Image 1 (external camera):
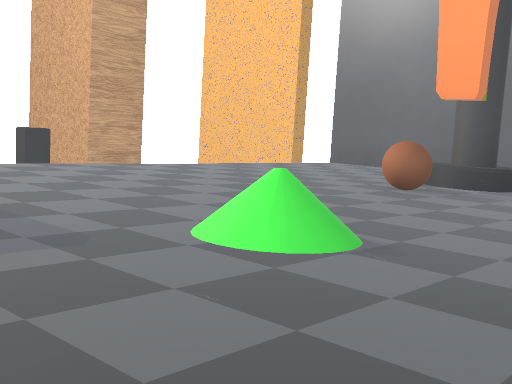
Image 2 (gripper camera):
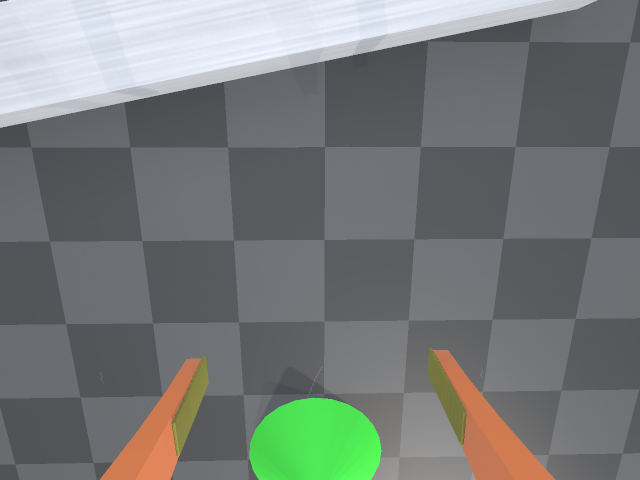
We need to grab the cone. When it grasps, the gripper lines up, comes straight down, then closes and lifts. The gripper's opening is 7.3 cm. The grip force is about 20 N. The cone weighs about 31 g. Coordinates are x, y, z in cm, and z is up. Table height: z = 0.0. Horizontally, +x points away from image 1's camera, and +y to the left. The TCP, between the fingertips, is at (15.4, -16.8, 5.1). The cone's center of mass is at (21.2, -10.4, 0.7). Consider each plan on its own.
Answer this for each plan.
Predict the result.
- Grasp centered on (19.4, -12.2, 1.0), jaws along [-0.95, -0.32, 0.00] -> A finger hits the cone on the way in.
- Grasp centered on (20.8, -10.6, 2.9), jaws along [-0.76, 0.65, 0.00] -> The fingers miss it, and close on air.
